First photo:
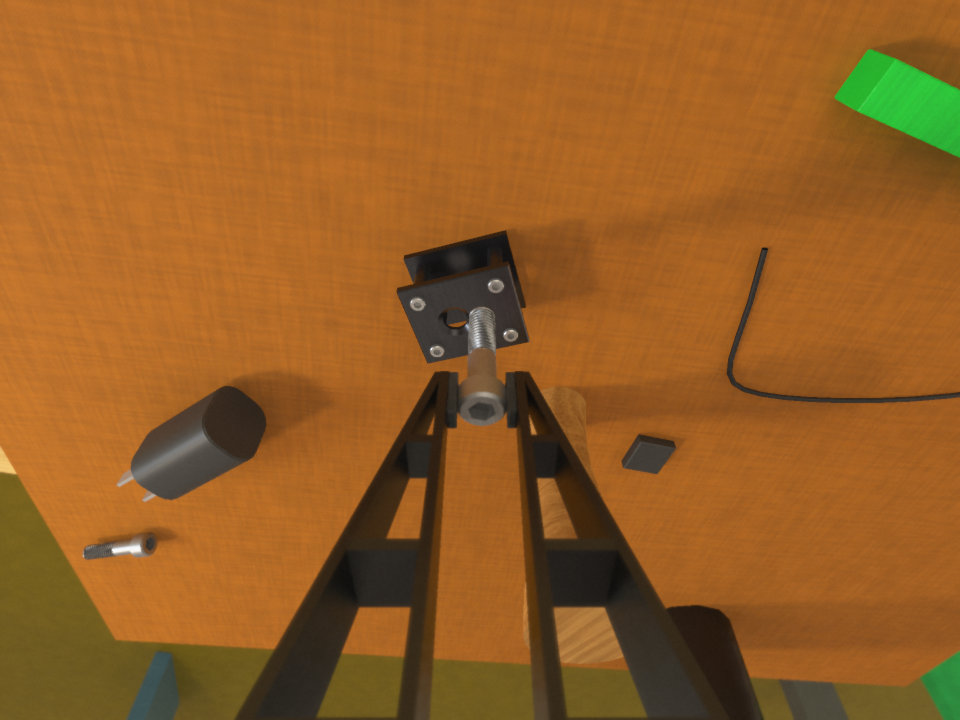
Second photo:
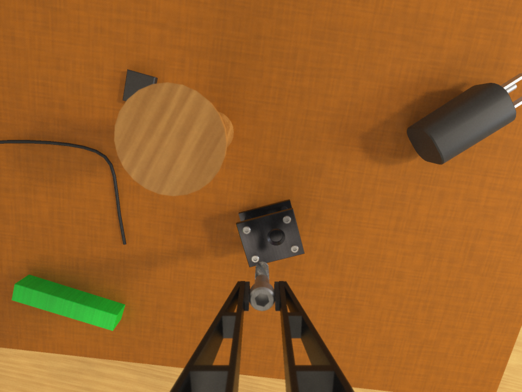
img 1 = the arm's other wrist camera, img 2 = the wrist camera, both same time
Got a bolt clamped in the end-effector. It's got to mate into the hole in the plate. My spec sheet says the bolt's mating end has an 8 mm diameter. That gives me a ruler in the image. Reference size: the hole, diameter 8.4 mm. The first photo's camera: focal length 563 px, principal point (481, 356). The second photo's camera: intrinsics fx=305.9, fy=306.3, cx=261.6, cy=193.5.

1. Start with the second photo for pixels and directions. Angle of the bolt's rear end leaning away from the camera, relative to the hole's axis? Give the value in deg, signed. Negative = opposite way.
-4
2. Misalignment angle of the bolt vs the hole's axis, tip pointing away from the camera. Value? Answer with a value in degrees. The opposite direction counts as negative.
+4
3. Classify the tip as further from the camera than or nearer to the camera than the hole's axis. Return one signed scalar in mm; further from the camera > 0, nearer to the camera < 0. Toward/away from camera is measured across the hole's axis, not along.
+12.5
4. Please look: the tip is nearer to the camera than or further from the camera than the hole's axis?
further
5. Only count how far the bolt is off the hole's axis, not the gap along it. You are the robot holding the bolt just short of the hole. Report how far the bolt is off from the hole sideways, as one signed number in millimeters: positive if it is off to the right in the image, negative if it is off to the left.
-9.7 mm
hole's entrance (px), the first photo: (455, 321)
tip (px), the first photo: (481, 316)
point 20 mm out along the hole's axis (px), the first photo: (452, 359)
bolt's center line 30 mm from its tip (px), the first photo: (481, 389)
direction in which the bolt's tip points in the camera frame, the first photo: [0.00, -0.68, 0.74]
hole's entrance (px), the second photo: (276, 237)
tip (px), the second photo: (262, 267)
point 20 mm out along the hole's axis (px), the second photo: (277, 250)
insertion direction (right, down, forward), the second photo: [0.00, -0.23, 0.97]
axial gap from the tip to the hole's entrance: 15.7 mm
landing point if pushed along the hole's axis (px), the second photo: (262, 256)
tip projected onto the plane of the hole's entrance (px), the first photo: (481, 288)
